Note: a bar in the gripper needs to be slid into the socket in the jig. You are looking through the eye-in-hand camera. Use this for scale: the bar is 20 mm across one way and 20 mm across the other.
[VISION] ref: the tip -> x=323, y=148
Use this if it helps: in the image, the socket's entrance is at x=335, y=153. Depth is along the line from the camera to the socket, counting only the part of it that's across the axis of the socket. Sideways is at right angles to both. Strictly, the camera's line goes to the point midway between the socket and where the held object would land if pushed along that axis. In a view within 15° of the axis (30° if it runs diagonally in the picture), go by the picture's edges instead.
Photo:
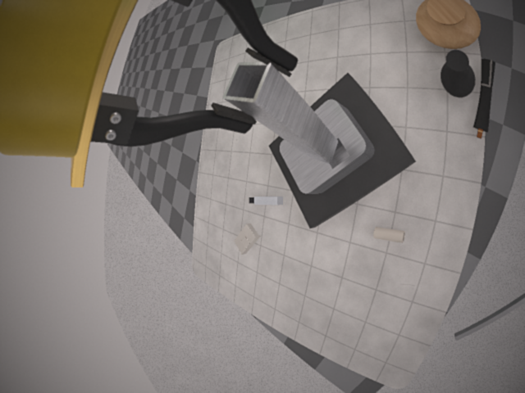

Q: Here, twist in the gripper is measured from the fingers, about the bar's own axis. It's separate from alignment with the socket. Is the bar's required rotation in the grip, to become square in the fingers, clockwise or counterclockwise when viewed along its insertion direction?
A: Clockwise
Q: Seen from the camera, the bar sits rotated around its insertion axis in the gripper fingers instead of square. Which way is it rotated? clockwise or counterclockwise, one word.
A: counterclockwise
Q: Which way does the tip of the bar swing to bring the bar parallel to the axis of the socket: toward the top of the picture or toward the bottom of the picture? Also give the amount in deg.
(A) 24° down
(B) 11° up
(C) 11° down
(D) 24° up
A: B
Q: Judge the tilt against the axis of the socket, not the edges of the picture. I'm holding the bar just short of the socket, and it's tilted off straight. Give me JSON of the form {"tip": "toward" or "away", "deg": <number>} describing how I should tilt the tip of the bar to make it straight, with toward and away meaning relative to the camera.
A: {"tip": "toward", "deg": 7}
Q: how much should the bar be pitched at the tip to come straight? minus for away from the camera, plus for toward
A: +7°
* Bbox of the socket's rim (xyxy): [321, 137, 350, 169]
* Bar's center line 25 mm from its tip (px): x=312, y=138
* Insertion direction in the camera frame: [0.68, -0.01, 0.74]
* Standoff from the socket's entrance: 27.4 mm
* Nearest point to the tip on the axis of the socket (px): x=320, y=148
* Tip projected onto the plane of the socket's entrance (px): x=337, y=153
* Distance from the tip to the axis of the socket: 2.4 mm
